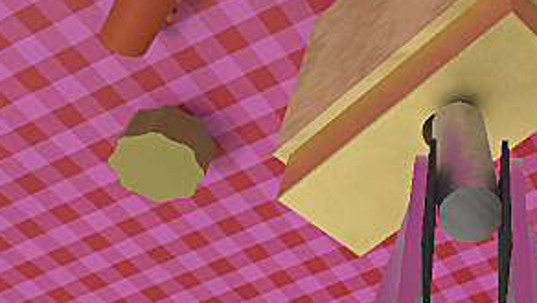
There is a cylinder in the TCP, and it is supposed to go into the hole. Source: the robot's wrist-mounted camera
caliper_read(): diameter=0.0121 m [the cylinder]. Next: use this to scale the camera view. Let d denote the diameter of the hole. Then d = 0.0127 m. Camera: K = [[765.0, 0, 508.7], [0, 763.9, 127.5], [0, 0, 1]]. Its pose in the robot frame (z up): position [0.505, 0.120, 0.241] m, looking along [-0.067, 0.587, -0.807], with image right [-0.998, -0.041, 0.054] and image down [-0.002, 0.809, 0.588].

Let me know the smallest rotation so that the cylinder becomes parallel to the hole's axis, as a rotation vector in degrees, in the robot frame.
[-11, 4, 0]
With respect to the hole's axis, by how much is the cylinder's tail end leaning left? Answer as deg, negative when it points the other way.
-3
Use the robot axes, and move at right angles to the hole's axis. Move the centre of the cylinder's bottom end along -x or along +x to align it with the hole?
+x
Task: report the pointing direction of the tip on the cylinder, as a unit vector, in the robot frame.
[0.06, 0.18, -0.98]
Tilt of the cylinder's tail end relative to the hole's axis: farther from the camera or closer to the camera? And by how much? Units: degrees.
11° closer
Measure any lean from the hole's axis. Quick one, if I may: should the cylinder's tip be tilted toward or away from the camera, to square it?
Toward
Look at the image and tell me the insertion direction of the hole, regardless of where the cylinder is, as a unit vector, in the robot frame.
[0.00, 0.00, -1.00]
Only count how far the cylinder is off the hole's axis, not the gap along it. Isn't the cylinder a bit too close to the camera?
Yes
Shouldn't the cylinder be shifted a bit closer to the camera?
No
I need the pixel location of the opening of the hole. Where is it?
(448, 132)
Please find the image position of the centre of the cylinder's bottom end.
(458, 126)
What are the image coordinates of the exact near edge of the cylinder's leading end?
(458, 102)
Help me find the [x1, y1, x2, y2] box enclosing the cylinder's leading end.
[432, 102, 484, 149]
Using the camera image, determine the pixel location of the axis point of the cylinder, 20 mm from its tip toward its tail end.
(464, 167)
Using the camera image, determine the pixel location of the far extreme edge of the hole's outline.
(448, 153)
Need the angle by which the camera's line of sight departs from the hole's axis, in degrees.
36
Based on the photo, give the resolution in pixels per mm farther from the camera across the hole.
3.4
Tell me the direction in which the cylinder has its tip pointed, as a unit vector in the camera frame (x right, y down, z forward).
[-0.12, -0.43, 0.90]
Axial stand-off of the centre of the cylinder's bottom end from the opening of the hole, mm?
3.2 mm
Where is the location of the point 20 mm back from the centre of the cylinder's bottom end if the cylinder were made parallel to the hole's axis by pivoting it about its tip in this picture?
(458, 182)
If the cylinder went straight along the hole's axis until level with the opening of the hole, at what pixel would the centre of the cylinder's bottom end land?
(458, 118)
